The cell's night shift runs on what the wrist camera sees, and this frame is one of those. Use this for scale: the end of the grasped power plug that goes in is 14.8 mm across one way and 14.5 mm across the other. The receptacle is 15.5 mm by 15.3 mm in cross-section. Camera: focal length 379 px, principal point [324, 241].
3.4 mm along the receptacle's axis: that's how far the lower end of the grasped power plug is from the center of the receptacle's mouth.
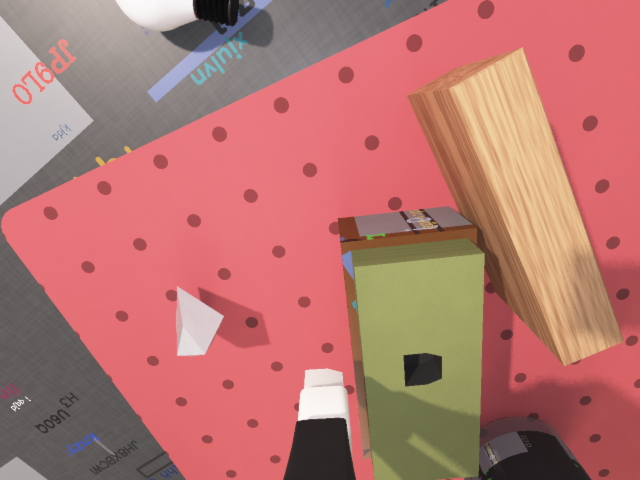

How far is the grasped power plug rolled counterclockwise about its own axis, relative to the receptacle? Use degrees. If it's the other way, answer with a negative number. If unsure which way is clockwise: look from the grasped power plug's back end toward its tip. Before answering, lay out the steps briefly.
Across its tip, its midline runs from [307, 384] to [343, 382]
Matched to the receptacle, that would run from [307, 385] to [343, 382]
So it's rolled about 2° clockwise
Final answer: -2
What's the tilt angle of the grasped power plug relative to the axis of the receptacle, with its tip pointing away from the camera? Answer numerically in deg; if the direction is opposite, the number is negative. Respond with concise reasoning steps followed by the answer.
Tip at [325, 383]
10 mm back along its center line: [325, 401]
If it were straight, that would be at [325, 401]
The difference has a component of 0.0 px closer to the camera
At about 2.16 px/mm, that's 0.0 / 2.16 = 0.0 mm
Its back end leans asin(0.0 / 10) = 0° that way
Final answer: 0
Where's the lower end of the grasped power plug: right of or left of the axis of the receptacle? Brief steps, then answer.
Tip at [325, 383], receptacle at [423, 369]
Gap along the axis ≈ 3.4 mm
Pushed straight in, it lands at [325, 377]
Its miss has a component of 98.0 px left
Scale that way ≈ 2.46 px/mm
Offset = 98.0 / 2.46 = 39.8 mm
Final answer: left
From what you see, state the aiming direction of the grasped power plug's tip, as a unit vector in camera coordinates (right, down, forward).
[0.00, -0.33, 0.94]
